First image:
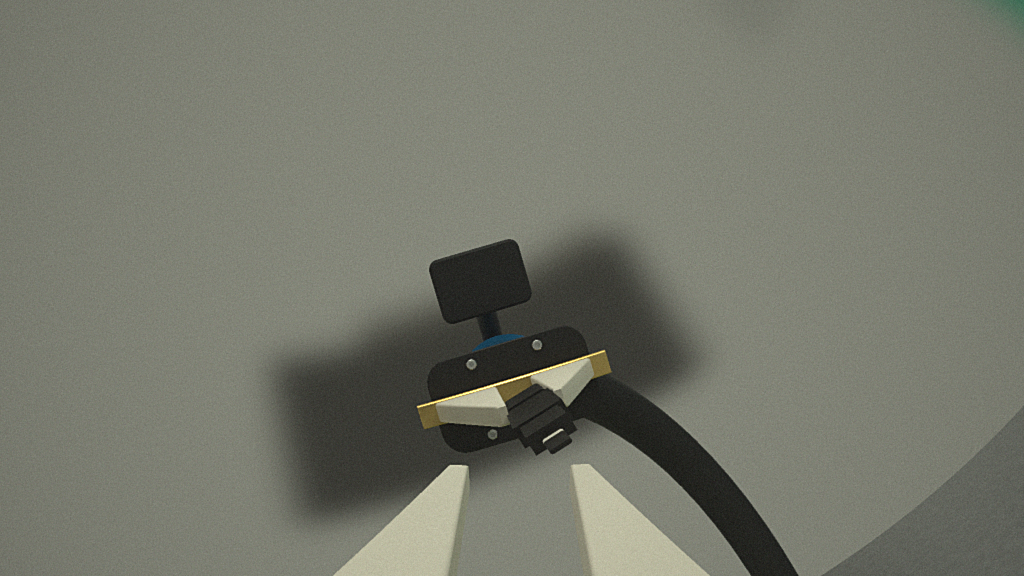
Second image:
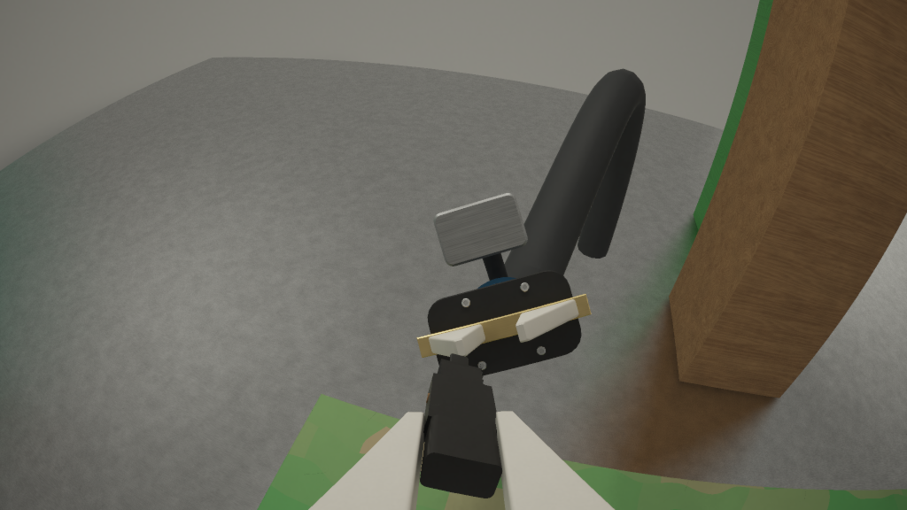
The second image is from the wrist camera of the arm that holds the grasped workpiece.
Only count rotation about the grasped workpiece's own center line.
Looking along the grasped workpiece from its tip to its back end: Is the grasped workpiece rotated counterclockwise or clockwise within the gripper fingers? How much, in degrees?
15° counterclockwise

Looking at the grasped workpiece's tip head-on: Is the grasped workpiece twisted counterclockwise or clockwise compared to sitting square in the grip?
Counterclockwise

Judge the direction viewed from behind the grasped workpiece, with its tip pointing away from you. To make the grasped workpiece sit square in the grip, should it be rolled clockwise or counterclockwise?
Counterclockwise
